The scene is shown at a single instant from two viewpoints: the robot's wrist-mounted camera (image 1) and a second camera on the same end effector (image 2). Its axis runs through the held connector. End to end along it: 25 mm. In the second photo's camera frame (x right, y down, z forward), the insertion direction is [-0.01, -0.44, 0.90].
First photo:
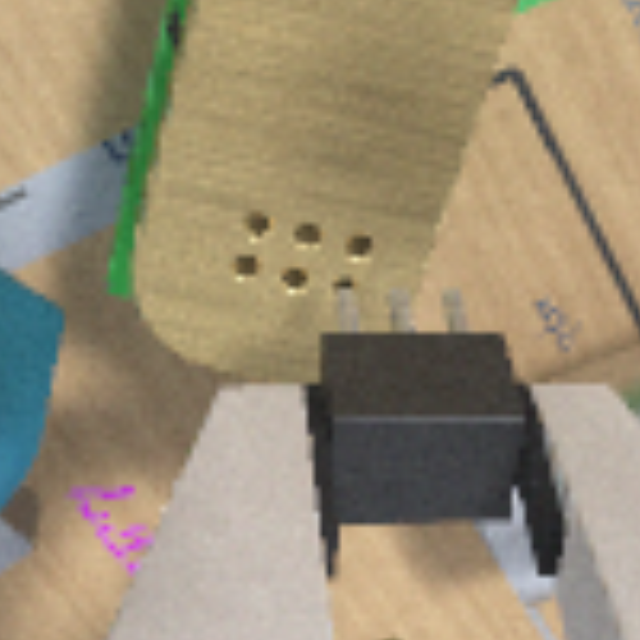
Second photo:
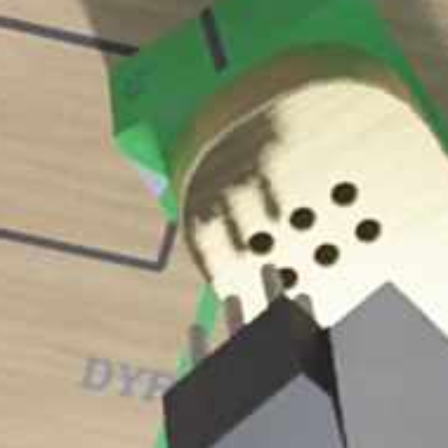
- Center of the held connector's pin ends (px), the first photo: (396, 318)
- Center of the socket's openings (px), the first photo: (301, 258)
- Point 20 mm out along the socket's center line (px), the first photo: (301, 378)
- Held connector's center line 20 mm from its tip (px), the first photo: (419, 441)
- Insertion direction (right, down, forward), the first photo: [0.05, -0.53, 0.84]
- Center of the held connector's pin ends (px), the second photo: (249, 316)
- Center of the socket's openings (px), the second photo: (314, 237)
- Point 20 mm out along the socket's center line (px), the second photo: (345, 326)
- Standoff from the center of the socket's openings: 7.5 mm
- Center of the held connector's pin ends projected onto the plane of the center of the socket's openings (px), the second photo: (241, 283)
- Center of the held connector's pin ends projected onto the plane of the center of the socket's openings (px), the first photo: (392, 275)
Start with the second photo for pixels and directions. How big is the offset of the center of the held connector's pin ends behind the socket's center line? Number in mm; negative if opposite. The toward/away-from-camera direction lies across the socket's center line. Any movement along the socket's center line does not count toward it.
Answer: 2.9
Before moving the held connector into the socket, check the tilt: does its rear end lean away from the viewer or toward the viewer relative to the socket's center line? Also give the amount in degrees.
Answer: Away, 3.6°
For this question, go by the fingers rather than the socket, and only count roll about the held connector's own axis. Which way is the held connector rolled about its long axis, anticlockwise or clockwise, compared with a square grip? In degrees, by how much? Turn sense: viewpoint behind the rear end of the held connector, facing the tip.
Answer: 0.0°
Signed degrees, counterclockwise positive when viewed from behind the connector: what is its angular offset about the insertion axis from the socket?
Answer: +12.6
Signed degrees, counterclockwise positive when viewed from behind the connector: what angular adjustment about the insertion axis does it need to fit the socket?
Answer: -12.6
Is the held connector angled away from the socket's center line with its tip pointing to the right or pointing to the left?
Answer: Right
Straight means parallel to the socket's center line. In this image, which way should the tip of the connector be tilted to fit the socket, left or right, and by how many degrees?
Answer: Left, 1.5 degrees
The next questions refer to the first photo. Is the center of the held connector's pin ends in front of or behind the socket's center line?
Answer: Behind
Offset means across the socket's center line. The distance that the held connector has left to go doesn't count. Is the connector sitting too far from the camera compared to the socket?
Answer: Yes
